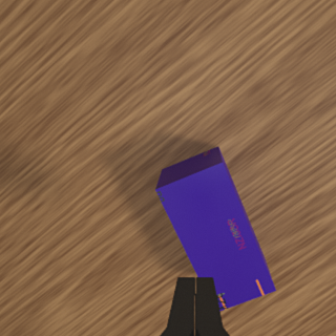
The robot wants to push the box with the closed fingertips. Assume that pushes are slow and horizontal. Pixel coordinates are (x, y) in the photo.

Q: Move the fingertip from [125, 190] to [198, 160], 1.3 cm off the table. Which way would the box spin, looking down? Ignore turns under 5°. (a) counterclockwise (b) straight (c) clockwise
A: c

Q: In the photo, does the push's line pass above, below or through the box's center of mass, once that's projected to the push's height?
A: Above it

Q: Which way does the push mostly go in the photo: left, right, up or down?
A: right
